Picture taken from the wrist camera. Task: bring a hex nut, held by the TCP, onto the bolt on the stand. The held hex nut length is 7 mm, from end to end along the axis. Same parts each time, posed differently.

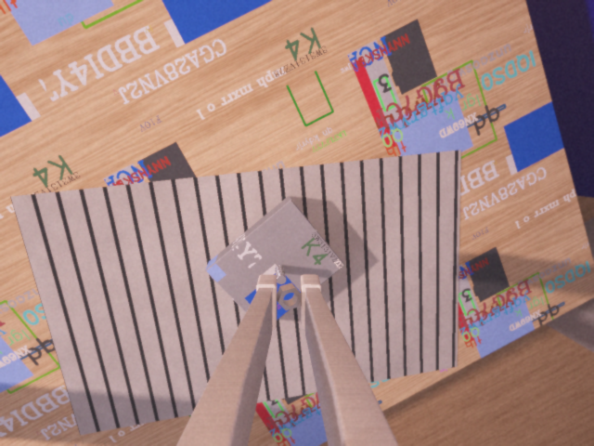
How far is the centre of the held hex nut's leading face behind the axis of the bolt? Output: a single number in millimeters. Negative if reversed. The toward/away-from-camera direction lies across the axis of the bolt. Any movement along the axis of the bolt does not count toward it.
-15
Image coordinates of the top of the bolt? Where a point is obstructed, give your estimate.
(281, 279)

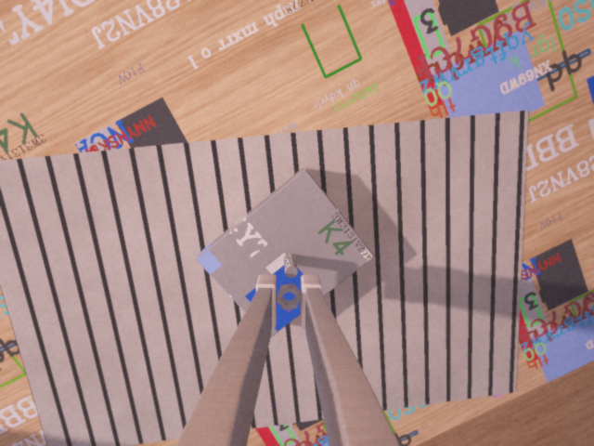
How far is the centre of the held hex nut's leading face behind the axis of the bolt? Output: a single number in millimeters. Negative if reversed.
+13
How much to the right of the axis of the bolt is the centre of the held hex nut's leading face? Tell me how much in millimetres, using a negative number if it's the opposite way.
-3
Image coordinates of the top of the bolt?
(291, 272)

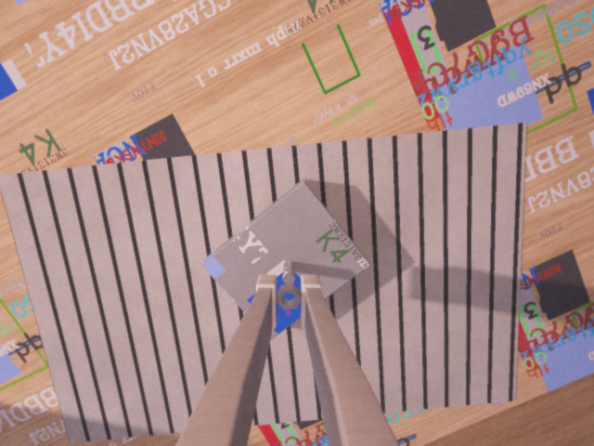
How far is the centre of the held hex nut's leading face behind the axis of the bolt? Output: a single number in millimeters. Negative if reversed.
+5
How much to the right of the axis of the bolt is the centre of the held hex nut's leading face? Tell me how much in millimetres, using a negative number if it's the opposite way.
0
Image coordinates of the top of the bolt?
(288, 278)

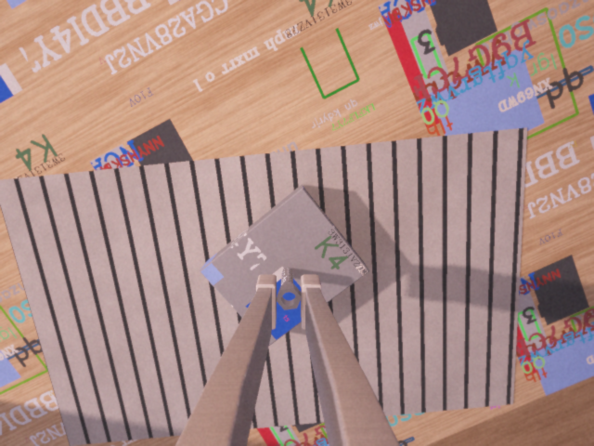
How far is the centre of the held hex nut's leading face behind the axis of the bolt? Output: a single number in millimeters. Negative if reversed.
0
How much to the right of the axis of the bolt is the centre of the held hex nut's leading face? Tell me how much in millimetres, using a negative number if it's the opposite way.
+1
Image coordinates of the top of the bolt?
(287, 286)

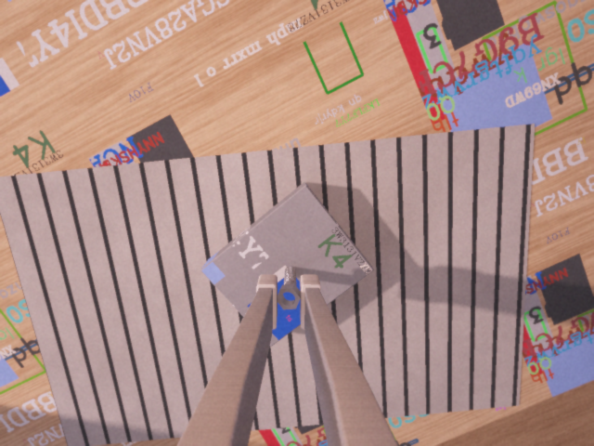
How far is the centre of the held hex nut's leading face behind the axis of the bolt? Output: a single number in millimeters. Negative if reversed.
+2
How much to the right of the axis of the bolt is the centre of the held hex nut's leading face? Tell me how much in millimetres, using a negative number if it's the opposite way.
0
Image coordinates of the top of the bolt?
(290, 285)

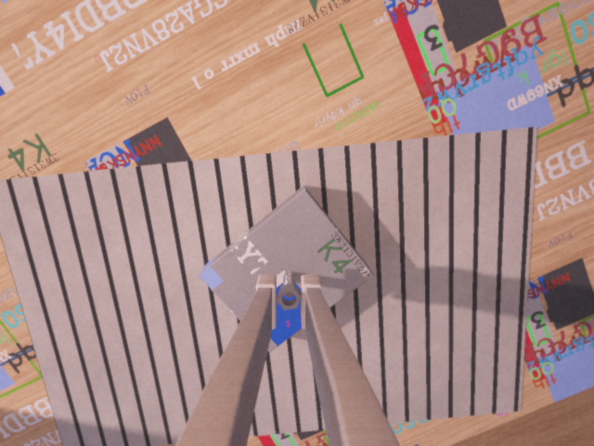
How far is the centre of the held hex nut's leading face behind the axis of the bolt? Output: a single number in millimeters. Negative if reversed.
0
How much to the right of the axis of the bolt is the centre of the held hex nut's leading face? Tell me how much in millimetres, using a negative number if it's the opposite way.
0
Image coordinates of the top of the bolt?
(289, 291)

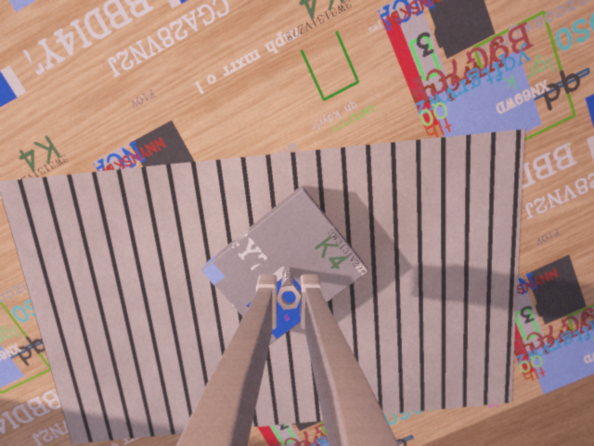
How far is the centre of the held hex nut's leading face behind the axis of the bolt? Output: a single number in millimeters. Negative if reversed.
0
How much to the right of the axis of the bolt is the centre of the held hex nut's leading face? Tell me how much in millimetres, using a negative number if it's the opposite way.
+1
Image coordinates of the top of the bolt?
(287, 286)

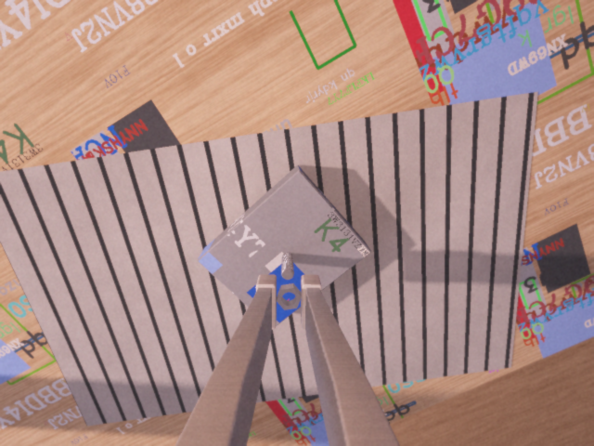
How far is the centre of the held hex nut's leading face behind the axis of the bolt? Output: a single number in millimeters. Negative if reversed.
+9
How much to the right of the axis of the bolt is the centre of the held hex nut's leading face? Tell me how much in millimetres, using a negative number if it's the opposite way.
0
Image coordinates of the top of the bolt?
(287, 274)
